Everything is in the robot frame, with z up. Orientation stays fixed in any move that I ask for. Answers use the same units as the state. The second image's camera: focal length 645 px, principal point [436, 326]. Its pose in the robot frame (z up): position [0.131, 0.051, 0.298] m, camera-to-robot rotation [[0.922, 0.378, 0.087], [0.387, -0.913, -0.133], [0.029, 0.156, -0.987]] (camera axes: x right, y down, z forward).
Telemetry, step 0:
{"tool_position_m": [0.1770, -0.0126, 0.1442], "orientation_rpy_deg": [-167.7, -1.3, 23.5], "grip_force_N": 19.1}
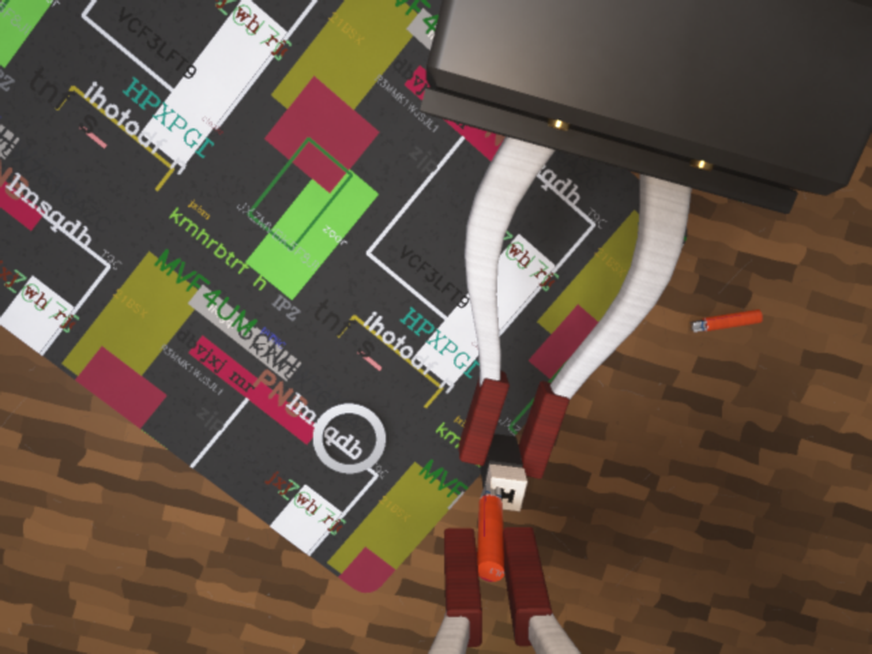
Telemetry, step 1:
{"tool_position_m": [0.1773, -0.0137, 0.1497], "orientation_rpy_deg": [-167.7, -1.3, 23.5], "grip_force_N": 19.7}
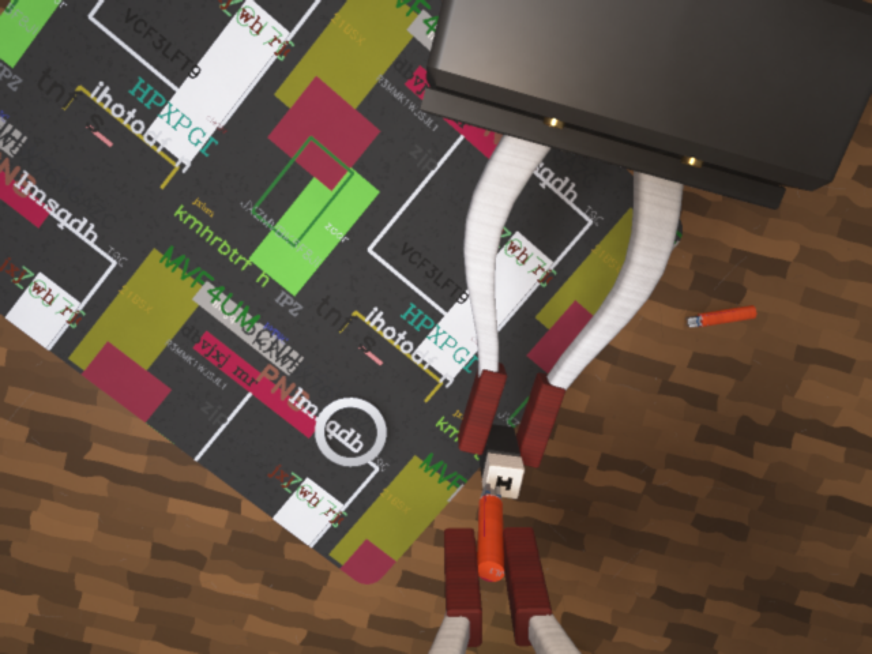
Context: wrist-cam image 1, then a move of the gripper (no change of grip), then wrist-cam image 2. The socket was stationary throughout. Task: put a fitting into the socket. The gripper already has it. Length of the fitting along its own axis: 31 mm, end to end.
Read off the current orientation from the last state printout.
[-167.7, -1.3, 23.5]

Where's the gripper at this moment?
[0.1773, -0.0137, 0.1497]
